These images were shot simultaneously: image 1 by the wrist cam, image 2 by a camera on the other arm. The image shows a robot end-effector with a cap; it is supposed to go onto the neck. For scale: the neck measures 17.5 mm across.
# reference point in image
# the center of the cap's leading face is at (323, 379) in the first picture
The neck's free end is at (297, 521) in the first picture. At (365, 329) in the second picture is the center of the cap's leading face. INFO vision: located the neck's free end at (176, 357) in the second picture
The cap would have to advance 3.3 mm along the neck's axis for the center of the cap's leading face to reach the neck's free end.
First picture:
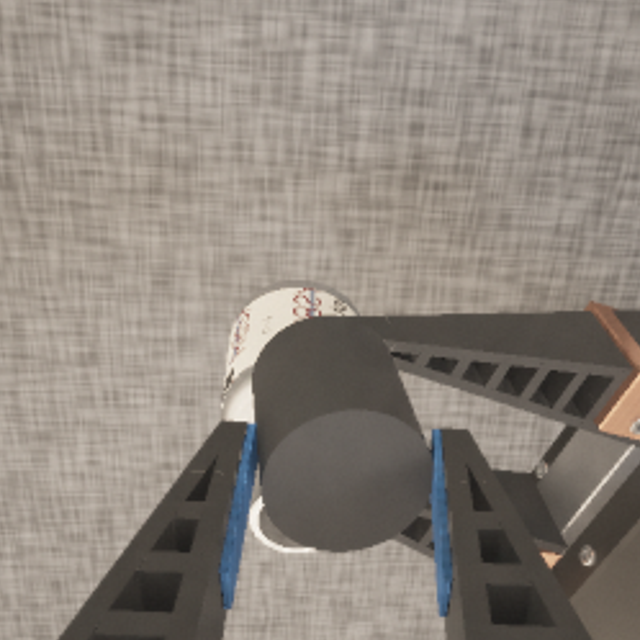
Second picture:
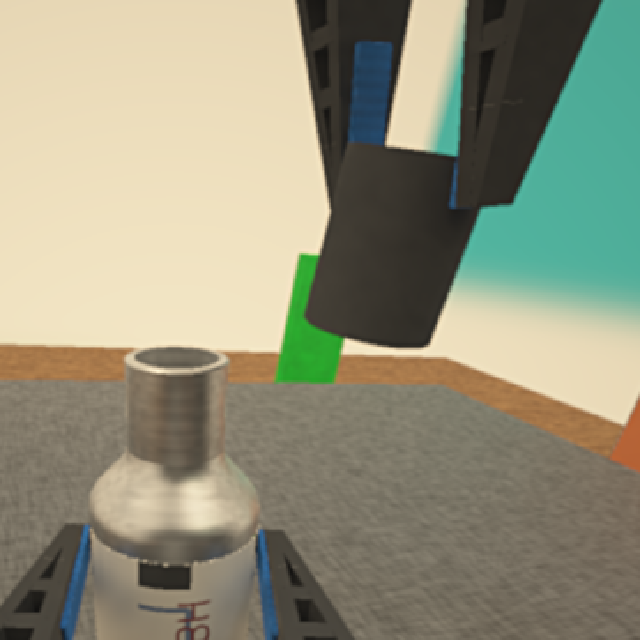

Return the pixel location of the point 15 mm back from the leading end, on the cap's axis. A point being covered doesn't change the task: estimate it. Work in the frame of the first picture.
(336, 432)
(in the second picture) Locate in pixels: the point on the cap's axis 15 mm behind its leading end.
(393, 238)
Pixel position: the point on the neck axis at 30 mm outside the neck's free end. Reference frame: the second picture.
(180, 148)
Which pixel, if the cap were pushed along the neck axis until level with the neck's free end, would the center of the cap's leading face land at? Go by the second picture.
(362, 348)
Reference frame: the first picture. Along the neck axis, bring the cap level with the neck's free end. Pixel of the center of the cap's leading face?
(323, 367)
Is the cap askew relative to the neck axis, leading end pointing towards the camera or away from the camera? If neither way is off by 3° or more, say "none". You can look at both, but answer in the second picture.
none
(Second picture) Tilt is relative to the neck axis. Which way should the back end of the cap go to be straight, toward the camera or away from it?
Away from the camera, by 2°.
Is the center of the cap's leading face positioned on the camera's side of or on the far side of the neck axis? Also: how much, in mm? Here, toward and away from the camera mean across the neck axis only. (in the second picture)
far side, 14 mm
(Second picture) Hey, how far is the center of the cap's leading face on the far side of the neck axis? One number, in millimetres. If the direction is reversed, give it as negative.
14
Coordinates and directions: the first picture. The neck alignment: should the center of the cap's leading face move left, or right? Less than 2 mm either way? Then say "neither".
left
